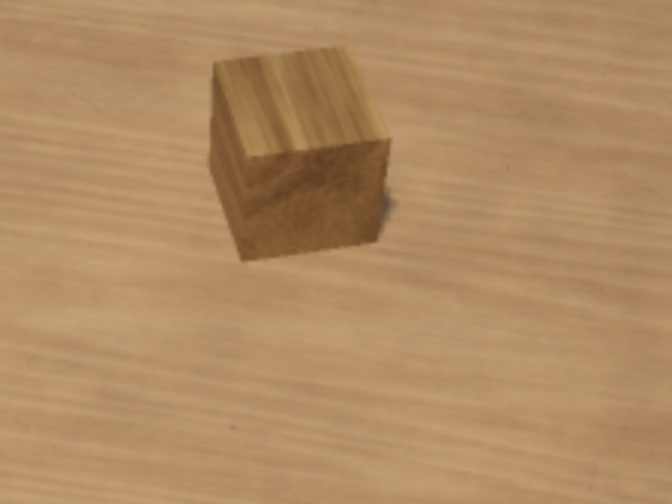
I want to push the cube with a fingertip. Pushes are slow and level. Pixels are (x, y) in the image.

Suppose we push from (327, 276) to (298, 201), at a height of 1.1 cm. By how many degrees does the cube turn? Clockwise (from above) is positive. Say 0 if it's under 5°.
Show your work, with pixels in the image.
In the image, it goes mostly up.
The center of mass is at (295, 153). Projected to the push's height, it's at (293, 182).
The push's line passes through the center of mass.
Pushing up, through the center of mass, slides it with almost no turn.
Answer: 0
